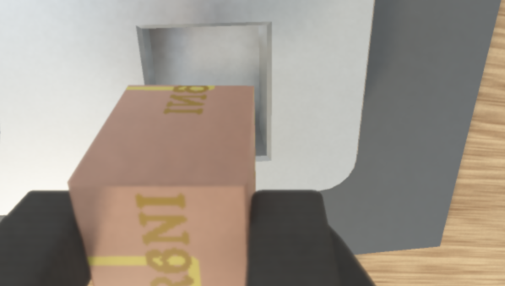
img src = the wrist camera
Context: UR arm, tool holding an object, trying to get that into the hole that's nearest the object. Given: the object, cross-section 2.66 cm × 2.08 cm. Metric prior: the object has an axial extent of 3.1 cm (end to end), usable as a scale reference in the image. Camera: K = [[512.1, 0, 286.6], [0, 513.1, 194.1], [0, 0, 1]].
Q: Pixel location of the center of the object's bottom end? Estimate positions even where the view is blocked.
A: [197, 154]
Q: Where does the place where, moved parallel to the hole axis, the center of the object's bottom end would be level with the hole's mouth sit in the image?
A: [195, 104]
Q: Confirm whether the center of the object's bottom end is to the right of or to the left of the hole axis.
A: left
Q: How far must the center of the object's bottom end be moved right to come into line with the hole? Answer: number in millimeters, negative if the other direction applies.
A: 3.2
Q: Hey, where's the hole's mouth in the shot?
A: [210, 99]
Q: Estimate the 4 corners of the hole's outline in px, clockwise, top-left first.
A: [141, 30], [267, 26], [267, 157], [160, 164]
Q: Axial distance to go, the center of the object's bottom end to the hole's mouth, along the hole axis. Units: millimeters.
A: 21.5 mm
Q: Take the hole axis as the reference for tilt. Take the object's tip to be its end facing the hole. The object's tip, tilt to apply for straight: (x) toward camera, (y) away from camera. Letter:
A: x
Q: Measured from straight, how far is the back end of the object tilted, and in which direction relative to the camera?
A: 2°, toward the camera
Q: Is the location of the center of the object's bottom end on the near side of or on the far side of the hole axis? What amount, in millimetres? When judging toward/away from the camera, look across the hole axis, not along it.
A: 1.0 mm to the far side
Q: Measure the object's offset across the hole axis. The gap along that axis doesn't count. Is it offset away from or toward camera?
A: Away
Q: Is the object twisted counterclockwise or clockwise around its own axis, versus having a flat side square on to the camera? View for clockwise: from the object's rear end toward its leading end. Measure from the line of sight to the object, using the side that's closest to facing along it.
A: counterclockwise
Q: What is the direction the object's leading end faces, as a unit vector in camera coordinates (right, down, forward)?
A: [-0.03, -0.54, 0.84]
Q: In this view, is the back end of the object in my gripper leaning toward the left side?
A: Yes
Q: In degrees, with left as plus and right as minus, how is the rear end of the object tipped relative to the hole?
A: +8°
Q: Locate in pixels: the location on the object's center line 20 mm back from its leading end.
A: [182, 219]
